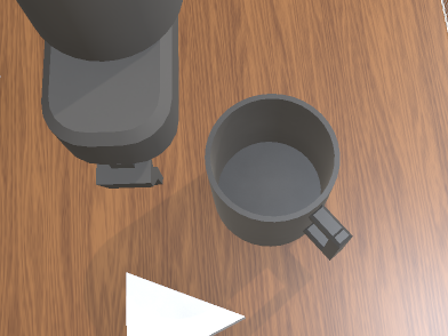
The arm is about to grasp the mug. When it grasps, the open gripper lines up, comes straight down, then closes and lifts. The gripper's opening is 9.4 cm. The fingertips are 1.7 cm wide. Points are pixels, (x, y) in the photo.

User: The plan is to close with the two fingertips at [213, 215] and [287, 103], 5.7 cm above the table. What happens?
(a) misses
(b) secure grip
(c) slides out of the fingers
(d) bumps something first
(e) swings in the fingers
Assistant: b
